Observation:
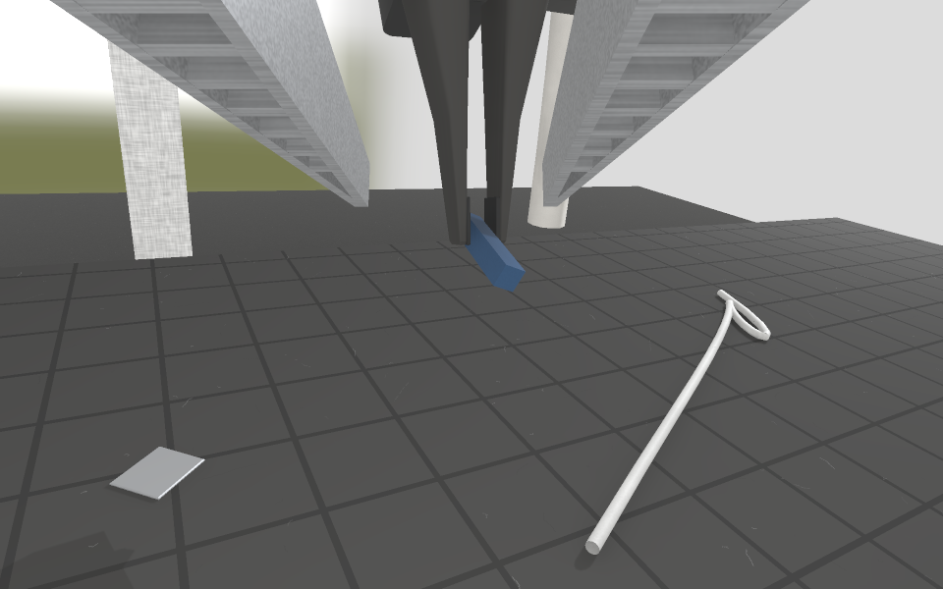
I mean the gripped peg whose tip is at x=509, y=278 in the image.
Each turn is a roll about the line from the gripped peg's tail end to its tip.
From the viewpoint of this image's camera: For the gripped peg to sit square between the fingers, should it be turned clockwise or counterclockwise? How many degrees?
Counterclockwise, 21.0°

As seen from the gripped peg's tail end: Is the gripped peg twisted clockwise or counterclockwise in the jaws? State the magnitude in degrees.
Counterclockwise, 21.0°

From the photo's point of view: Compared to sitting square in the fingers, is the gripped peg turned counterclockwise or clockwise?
Clockwise

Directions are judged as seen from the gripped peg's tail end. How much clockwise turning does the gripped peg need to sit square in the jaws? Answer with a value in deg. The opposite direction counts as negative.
21.0

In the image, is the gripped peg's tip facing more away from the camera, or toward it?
Toward
